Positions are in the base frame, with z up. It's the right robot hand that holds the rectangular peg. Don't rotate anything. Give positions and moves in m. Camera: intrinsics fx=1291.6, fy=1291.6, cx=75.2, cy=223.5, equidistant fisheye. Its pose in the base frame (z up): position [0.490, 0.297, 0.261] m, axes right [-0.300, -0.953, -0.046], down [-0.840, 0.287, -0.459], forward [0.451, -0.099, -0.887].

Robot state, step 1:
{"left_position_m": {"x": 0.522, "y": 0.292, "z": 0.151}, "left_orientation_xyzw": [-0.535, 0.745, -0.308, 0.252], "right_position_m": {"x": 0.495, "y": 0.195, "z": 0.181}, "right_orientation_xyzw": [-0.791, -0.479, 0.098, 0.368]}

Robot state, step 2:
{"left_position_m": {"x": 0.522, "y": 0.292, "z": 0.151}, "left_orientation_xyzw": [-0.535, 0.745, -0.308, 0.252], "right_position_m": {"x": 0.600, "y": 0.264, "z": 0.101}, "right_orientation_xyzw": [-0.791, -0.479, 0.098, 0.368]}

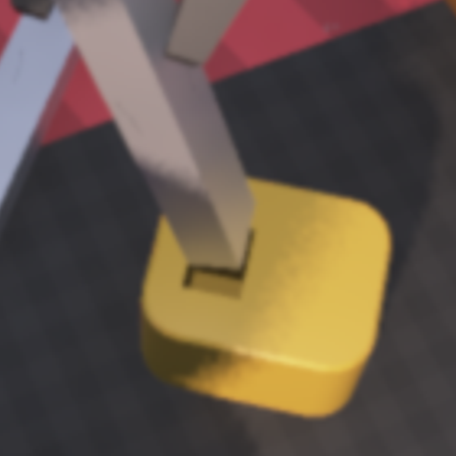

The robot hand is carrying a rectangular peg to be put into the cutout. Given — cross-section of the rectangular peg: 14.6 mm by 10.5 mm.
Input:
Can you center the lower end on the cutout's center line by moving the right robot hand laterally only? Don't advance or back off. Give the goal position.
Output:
{"x": 0.599, "y": 0.264, "z": 0.101}
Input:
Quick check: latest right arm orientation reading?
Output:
[-0.791, -0.479, 0.098, 0.368]
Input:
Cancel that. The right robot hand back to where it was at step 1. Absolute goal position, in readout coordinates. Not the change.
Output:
{"x": 0.495, "y": 0.195, "z": 0.181}
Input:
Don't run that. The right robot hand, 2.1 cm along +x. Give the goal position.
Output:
{"x": 0.621, "y": 0.264, "z": 0.101}
